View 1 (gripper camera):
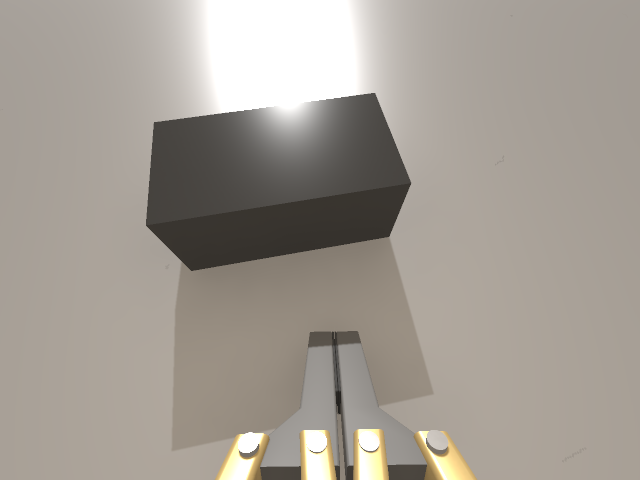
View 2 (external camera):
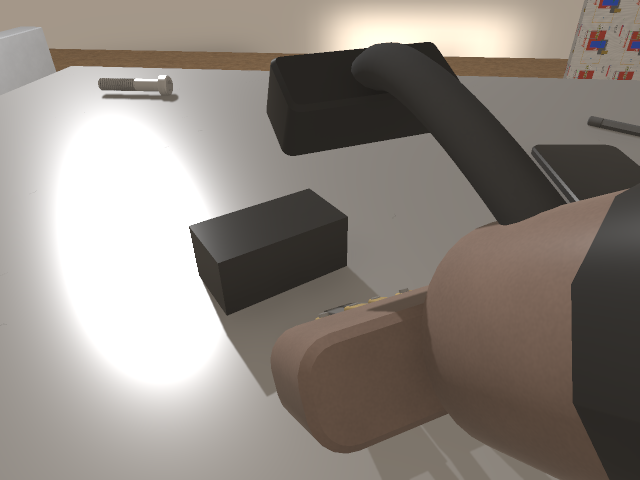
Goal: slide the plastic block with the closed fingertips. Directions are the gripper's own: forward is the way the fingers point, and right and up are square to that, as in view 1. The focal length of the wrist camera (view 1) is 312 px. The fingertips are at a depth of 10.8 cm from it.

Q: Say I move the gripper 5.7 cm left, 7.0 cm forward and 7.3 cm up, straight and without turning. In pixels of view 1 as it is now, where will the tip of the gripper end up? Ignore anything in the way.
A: [202, 111]

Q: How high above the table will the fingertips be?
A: 1.7 cm

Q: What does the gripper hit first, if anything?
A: The plastic block

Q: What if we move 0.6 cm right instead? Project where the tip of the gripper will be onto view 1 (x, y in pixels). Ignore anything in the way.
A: [351, 341]
